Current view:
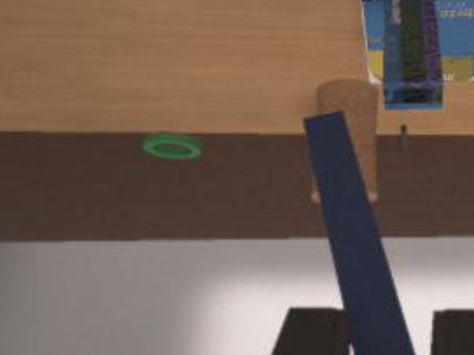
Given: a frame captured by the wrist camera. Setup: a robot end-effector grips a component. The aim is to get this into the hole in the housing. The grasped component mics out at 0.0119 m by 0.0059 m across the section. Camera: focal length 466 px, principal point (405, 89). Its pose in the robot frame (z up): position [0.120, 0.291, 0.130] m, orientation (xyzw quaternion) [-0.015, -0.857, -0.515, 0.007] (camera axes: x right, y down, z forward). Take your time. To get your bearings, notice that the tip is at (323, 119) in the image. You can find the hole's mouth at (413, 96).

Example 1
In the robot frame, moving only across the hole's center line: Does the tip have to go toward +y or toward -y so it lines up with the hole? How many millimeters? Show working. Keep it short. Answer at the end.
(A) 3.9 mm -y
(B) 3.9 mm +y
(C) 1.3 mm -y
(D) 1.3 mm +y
Move to the right ≈ 26.7 mm, along [-0.99, 0.11, 0.03]
Move away from the viewer ≈ -7.2 mm, along [0.12, 0.95, 0.29]
y: 26.7 × 0.11 + -7.2 × 0.95 = -3.9 mm
Answer: A
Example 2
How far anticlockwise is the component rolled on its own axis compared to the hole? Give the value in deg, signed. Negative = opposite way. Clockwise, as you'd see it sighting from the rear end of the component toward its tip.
-3
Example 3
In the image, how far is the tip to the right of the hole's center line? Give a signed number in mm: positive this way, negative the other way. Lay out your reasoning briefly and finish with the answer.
Tip at (323, 119), hole at (413, 96)
Gap along the axis ≈ 4.6 mm
Pushed straight in, it lands at (324, 108)
Its miss has a component of 87.7 px to the left
Scale that way ≈ 3.29 px/mm
Offset = 87.7 / 3.29 = 26.7 mm
Answer: -26.7
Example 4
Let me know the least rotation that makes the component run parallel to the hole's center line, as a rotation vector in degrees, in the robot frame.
[1, 16, 5]
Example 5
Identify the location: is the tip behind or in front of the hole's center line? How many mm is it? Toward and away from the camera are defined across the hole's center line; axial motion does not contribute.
behind, 7.2 mm
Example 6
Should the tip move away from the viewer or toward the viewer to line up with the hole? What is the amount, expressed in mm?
toward, 7.2 mm
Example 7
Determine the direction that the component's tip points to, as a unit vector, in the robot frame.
[0.28, 0.26, -0.92]
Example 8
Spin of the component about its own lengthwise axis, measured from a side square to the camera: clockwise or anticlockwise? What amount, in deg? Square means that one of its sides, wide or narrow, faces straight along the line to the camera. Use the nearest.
clockwise, 4 degrees
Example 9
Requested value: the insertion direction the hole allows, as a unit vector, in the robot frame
[0.00, 0.29, -0.96]
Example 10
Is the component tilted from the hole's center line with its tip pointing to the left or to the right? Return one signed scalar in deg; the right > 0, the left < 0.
-17
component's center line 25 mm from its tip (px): (340, 187)
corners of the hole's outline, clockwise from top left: (392, 89), (433, 88), (433, 102), (393, 103)
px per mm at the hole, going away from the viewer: 2.3
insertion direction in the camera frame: [-0.02, -0.71, 0.71]
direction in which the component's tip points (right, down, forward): [-0.30, -0.68, 0.66]
